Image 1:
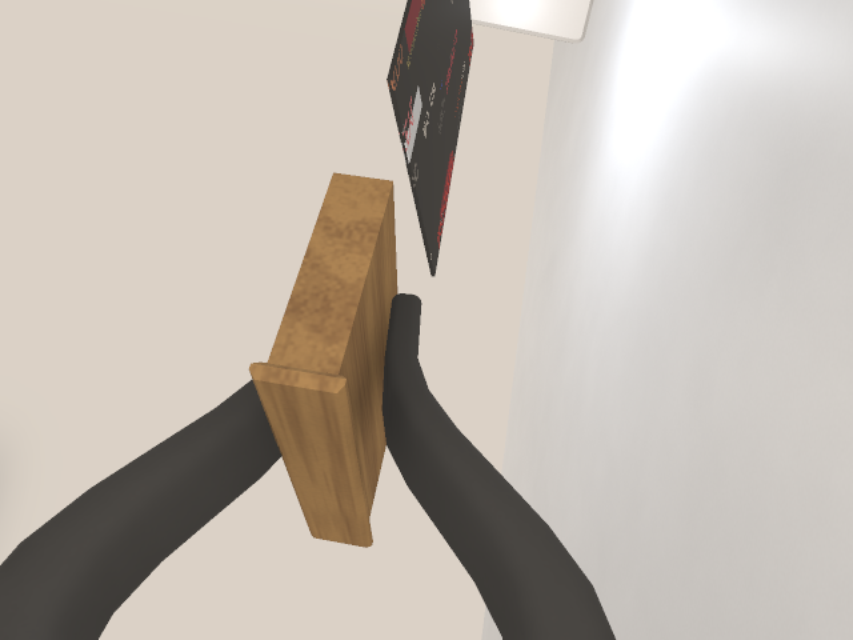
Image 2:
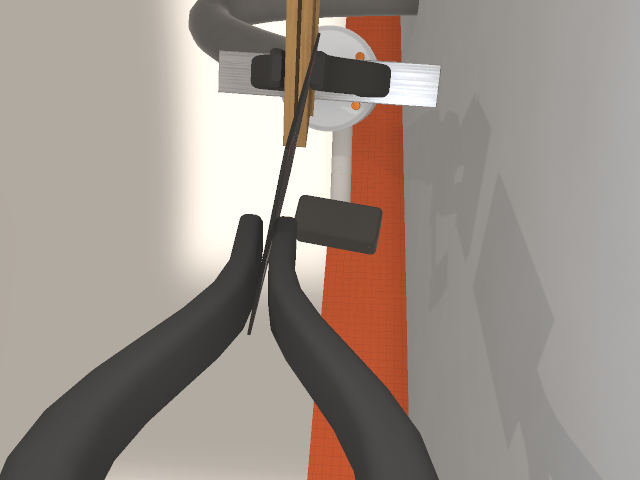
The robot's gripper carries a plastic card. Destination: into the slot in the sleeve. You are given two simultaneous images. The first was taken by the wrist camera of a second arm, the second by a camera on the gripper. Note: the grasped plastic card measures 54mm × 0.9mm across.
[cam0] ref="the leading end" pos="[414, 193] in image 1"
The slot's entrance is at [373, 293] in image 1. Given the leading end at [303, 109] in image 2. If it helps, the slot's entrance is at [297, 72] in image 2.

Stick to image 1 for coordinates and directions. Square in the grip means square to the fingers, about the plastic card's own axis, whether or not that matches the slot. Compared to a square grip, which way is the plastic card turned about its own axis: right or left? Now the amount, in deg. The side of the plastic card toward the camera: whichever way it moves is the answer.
left, 9°
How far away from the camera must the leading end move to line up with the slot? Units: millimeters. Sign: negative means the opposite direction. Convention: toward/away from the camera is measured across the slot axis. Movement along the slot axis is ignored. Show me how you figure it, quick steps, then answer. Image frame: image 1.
Image 1: leading end at [414, 193], slot at [373, 293]
Image 2: leading end at [303, 109], slot at [297, 72]
Let g be the gap along the axis, d the offset away from image 1's camera, and s the offset to the right in image 1
s ≈ 2.6 mm
In image 1 it looks 21.3 mm out along the axis: 0.83 g - 0.56 d + 0.01 s = 21.3
In image 2 it looks 11.8 mm out along the axis: 0.33 g - 0.89 d - 0.32 s = 11.8
Solving: g = 21.4 mm, d = -6.3 mm
So: 6.3
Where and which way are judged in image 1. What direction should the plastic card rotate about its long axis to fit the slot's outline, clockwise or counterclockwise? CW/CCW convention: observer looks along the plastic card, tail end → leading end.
counterclockwise
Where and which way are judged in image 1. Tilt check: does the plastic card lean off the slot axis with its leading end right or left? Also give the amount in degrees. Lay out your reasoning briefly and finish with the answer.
Leading end at [414, 193]
50 mm back along its center line: [445, 38]
If it were straight, that would be at [454, 38]
The difference has a component of 8.5 px left
At about 4.27 px/mm, that's 8.5 / 4.27 = 2.0 mm
Its tail end leans asin(2.0 / 50) = 2° that way, so its leading end points right
So: right, 2°
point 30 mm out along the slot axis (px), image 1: [404, 180]
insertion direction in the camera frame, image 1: [-0.18, 0.82, -0.55]
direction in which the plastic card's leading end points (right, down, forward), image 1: [-0.14, 0.82, -0.55]
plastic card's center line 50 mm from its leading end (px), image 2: [285, 177]
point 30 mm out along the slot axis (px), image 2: [291, 102]
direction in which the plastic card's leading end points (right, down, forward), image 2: [0.08, -0.58, 0.81]
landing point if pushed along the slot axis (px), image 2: [306, 87]
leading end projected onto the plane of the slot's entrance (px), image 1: [392, 278]
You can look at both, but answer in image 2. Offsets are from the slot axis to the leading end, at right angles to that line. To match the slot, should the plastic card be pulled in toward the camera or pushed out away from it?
Pulled in
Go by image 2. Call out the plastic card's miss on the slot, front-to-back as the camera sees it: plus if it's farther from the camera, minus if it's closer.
+5.2 mm
